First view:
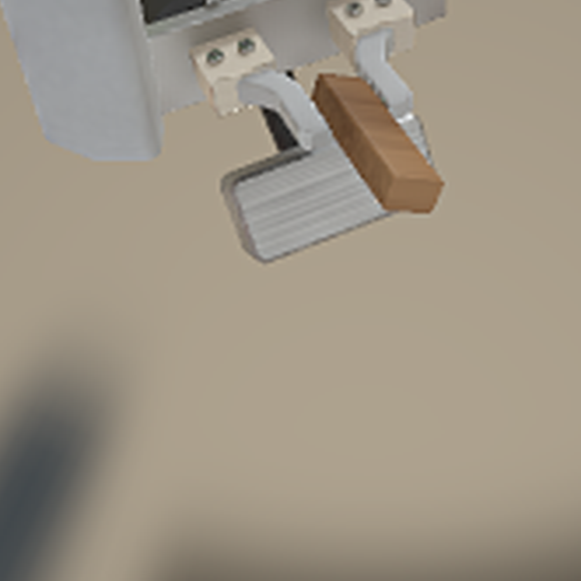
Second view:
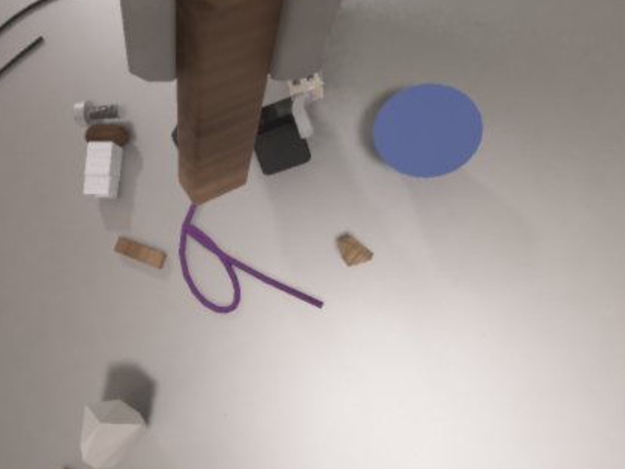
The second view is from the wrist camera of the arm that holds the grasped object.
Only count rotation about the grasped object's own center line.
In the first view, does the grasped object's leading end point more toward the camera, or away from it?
Toward

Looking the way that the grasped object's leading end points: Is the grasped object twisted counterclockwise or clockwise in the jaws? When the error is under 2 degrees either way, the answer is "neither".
Counterclockwise
